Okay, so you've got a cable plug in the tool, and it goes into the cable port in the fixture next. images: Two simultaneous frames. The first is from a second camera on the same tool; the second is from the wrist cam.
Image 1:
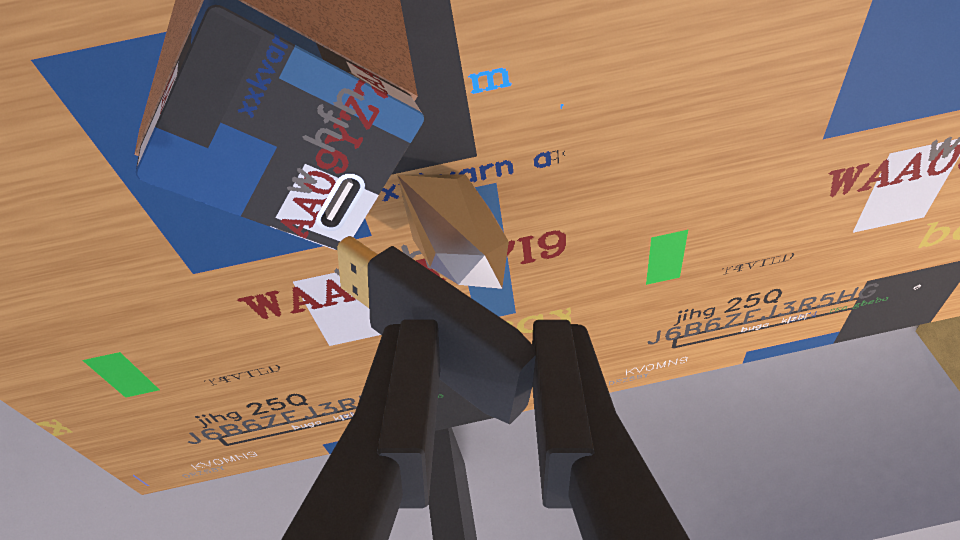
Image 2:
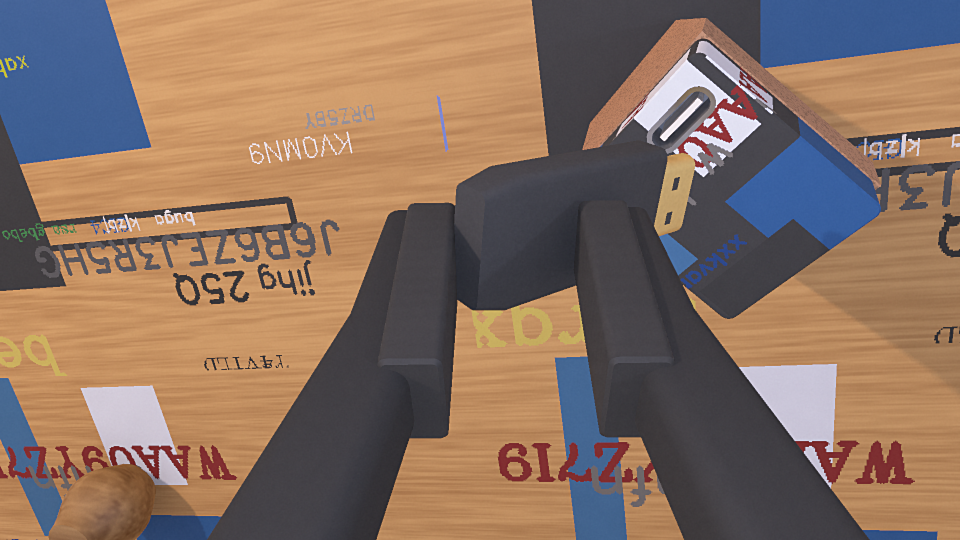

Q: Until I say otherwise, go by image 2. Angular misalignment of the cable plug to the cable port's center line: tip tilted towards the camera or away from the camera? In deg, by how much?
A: away, 6 degrees
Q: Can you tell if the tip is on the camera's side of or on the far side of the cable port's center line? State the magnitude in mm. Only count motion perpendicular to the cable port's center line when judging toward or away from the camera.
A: far side, 3 mm
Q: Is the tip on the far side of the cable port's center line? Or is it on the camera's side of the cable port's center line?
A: far side
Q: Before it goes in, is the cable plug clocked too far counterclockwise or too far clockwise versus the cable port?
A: counterclockwise
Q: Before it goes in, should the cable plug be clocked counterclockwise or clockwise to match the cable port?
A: clockwise
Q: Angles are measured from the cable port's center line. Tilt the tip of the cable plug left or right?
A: Left
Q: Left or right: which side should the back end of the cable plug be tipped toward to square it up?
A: Right
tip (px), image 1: (346, 262)
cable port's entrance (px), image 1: (340, 203)
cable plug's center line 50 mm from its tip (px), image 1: (515, 383)
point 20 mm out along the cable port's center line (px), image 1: (352, 242)
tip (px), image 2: (678, 192)
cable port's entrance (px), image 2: (680, 121)
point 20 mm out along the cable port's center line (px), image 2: (671, 153)
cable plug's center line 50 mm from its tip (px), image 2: (478, 245)
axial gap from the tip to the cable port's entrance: 32 mm
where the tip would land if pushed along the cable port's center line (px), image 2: (692, 134)
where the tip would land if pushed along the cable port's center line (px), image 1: (327, 195)
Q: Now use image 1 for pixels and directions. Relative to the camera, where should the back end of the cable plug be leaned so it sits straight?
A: Toward the camera
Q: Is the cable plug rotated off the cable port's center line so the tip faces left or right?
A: left
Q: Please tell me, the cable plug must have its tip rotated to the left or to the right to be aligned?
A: To the right.
